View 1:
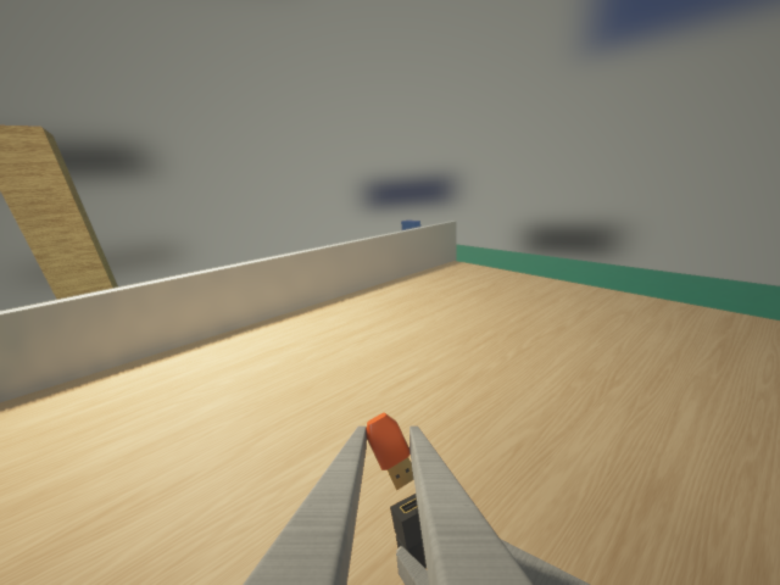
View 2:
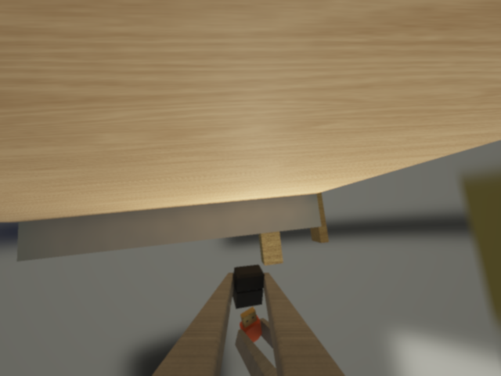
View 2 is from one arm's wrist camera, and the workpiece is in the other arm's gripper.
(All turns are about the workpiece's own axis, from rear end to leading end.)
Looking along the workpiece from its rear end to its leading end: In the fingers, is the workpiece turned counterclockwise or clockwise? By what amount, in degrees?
counterclockwise, 12°
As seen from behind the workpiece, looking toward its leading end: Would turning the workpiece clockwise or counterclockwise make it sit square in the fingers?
clockwise
